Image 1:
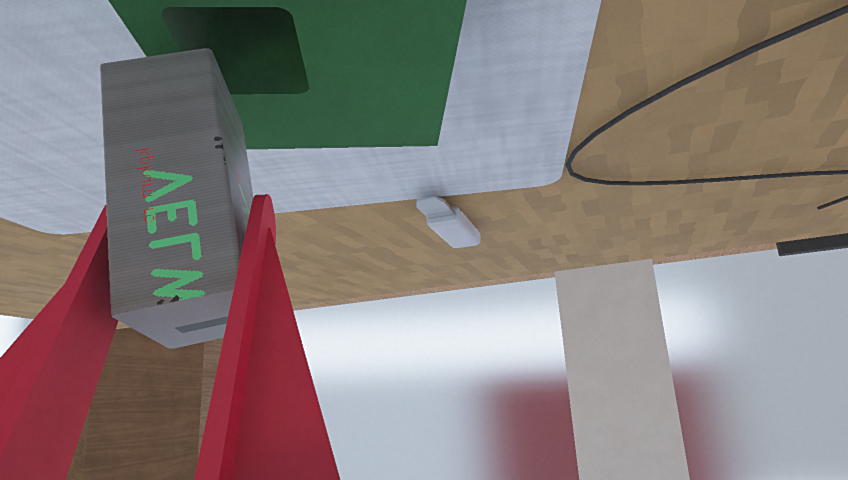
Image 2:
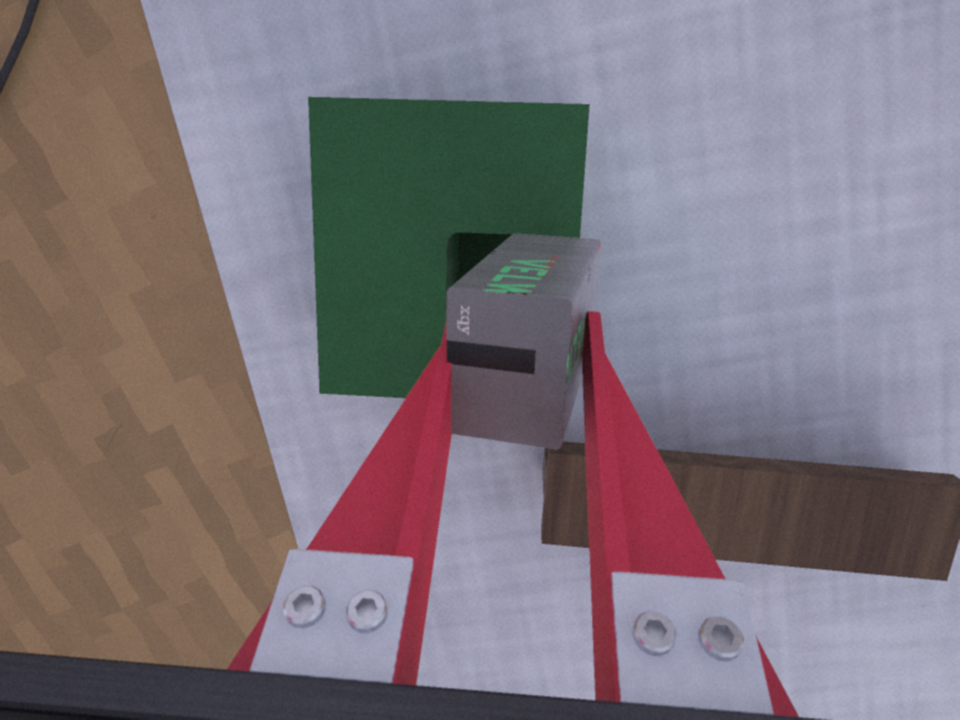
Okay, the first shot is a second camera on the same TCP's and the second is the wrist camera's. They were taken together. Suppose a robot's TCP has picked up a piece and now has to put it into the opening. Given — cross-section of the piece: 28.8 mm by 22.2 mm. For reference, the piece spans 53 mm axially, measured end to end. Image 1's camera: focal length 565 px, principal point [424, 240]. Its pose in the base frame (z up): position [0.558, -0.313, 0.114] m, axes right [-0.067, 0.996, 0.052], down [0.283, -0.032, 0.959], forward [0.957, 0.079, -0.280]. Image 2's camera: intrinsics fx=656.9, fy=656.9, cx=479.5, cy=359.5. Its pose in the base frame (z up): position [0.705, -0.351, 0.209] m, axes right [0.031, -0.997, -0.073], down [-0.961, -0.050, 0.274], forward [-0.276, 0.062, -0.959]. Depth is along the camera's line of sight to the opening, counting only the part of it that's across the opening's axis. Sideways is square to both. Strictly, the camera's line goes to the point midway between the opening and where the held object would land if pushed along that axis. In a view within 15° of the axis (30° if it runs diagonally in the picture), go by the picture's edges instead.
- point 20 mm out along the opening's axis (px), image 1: [240, 135]
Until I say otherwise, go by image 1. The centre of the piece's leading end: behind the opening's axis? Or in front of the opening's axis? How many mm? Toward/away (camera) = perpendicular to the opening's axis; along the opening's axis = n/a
7.4 mm behind
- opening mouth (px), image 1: [243, 55]
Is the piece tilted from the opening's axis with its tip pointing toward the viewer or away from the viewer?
away
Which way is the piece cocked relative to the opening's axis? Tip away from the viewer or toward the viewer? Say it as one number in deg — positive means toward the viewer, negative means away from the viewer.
-8.6
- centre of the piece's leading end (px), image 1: [179, 98]
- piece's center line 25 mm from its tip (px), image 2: [533, 323]
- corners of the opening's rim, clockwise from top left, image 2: [447, 231], [548, 235], [540, 358], [444, 353]
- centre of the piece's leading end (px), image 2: [551, 293]
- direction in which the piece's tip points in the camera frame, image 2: [0.26, -0.35, 0.90]
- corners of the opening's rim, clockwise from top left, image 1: [155, 6], [290, 6], [310, 93], [206, 94]
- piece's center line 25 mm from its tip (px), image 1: [189, 194]
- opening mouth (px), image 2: [494, 296]
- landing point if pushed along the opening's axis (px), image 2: [550, 287]
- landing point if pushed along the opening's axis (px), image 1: [181, 64]
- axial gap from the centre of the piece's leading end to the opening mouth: 8.9 mm
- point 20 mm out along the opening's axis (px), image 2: [490, 311]
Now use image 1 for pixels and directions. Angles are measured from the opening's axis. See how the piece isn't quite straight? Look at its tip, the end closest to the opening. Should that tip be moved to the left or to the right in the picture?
Right
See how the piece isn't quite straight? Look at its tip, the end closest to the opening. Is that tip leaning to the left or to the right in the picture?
Left
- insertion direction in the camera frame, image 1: [-0.05, -0.96, 0.28]
